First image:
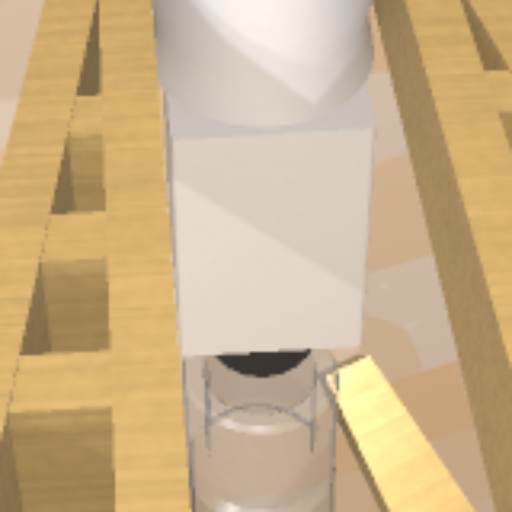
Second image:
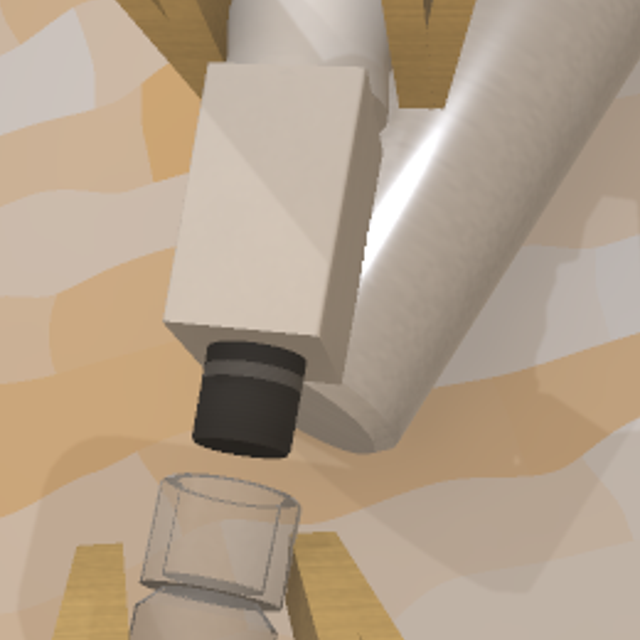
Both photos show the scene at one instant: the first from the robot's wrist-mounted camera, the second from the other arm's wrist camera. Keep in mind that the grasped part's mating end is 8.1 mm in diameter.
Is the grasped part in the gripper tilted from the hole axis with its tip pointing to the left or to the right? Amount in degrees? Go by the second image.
right, 1°
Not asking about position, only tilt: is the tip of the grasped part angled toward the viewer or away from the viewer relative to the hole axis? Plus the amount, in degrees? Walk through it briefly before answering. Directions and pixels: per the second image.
Tip at x=240, y=448
30 mm back along its center line: x=305, y=80
If it were straight, that would be at x=311, y=95
The difference has a component of 14.3 px toward the viewer
At about 6.45 px/mm, that's 14.3 / 6.45 = 2.2 mm
Its rear end leans asin(2.2 / 30) = 4° that way, so its tip points away from the viewer
So: away, 4°
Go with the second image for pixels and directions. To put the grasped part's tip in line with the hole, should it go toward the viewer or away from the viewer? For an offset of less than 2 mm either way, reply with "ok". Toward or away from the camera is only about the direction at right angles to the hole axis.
ok
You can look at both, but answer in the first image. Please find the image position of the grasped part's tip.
x=259, y=334
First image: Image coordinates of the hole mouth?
x=259, y=368
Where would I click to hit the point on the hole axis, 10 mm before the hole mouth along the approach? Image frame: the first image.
x=259, y=270
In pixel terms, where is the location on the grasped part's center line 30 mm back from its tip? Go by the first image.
x=260, y=18
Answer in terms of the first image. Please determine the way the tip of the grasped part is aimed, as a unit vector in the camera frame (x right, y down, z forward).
[0.06, 0.79, 0.61]
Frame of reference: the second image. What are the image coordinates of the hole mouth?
x=231, y=491
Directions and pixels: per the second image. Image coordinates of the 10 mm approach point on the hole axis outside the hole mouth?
x=255, y=371
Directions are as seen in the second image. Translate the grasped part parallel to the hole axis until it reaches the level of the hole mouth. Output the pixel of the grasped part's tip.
x=231, y=491
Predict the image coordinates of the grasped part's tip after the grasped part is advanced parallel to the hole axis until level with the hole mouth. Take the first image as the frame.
x=259, y=368
